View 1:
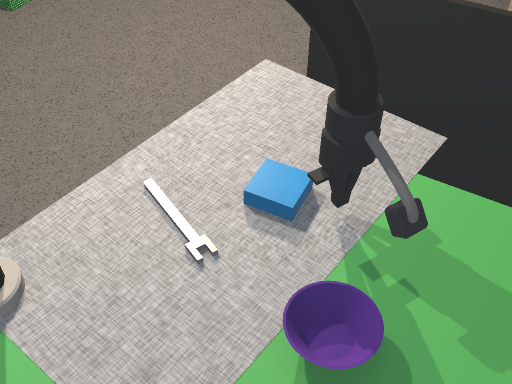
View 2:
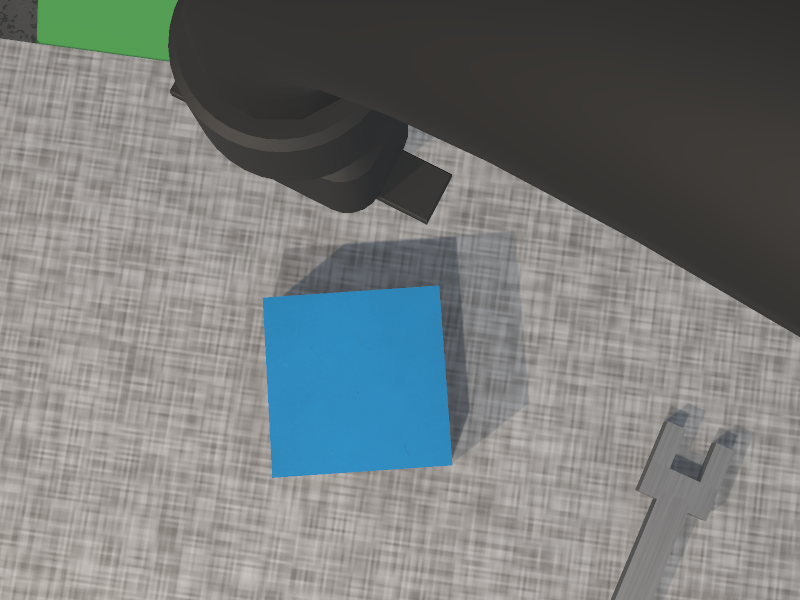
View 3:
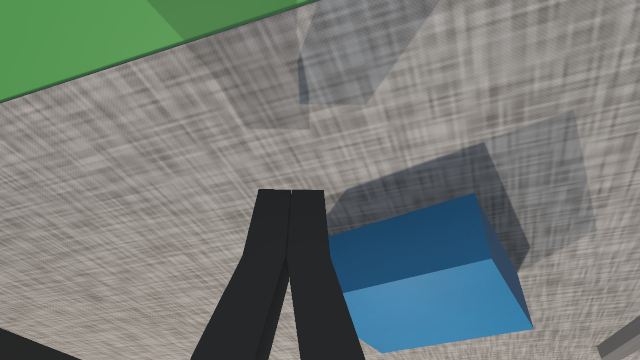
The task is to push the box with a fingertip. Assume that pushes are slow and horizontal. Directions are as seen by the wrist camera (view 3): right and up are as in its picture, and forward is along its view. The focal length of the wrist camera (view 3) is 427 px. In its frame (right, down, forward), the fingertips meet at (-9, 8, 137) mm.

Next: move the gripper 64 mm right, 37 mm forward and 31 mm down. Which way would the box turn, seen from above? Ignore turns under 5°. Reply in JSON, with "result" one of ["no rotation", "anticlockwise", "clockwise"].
{"result": "clockwise"}
